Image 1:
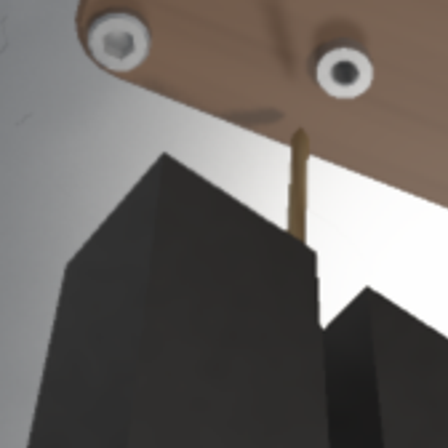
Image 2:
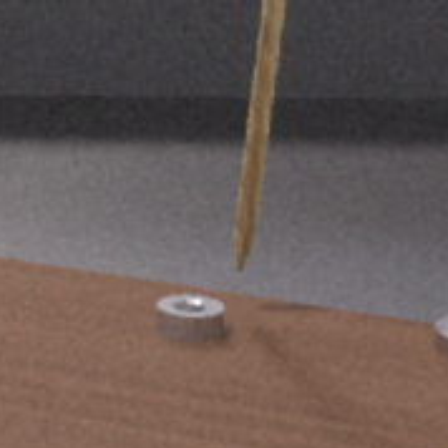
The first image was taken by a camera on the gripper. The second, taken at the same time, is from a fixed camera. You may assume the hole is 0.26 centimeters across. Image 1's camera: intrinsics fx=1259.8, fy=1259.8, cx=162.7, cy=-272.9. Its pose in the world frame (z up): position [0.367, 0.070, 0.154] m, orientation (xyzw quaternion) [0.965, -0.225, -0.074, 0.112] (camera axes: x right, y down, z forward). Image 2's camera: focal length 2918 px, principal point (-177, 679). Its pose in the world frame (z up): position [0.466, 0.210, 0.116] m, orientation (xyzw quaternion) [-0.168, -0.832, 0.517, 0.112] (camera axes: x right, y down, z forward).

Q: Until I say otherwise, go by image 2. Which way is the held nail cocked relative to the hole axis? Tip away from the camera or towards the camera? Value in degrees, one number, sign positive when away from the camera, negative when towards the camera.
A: 7
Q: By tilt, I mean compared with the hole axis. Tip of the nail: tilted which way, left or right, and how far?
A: 3° to the left
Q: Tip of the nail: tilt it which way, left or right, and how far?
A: 3° to the right
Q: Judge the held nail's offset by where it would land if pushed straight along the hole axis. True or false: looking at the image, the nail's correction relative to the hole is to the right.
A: False
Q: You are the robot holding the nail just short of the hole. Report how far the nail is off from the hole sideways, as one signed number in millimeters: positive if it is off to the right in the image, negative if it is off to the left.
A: +3.9 mm
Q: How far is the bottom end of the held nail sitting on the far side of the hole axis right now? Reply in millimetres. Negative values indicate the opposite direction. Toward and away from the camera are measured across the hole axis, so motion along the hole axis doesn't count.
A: 6.1
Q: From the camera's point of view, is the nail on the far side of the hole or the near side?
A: The far side
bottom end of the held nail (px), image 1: (300, 127)
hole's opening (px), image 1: (344, 73)
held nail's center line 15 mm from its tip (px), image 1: (297, 199)
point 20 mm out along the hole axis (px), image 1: (355, 189)
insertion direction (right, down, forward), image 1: [0.09, -0.25, 0.96]
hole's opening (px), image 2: (190, 305)
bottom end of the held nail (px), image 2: (239, 270)
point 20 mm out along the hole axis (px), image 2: (207, 72)
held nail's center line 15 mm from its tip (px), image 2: (261, 106)
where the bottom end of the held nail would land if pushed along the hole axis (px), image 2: (238, 285)
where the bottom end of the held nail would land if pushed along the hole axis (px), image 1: (300, 120)
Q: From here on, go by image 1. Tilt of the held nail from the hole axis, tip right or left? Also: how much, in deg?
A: 1° right
